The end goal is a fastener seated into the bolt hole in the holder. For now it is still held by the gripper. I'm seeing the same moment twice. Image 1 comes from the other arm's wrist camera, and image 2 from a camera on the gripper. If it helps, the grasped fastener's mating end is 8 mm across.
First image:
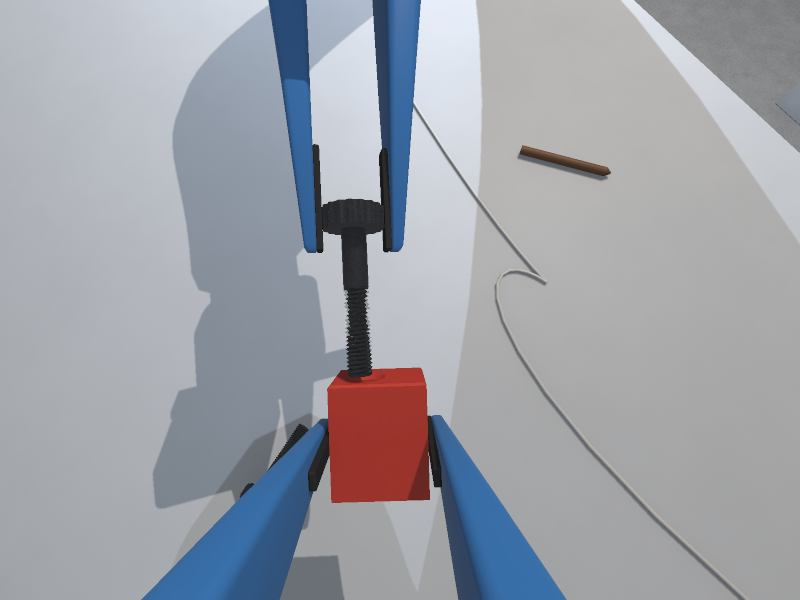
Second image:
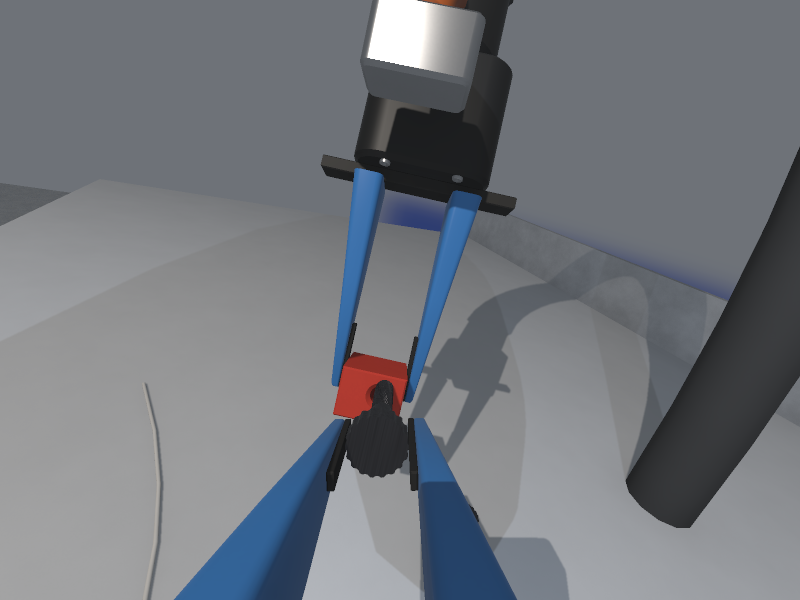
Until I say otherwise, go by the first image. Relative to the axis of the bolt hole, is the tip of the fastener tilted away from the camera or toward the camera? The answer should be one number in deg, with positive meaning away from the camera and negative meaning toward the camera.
-3
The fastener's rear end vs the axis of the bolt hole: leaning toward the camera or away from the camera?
away
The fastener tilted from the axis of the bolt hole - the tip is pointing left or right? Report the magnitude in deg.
right, 1°
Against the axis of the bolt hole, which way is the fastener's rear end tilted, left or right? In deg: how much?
left, 1°
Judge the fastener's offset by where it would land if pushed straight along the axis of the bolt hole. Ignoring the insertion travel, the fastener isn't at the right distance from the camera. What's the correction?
Move it farther from the camera.
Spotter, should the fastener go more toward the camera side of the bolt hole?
No
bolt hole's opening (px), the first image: (366, 376)
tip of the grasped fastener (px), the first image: (360, 375)
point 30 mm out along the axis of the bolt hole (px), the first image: (363, 282)
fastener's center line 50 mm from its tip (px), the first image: (352, 212)
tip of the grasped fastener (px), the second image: (384, 388)
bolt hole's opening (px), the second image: (378, 396)
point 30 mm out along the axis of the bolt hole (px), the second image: (373, 422)
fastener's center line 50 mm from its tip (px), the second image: (377, 444)
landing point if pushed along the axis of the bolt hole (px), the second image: (384, 387)
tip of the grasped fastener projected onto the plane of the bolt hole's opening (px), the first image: (360, 380)
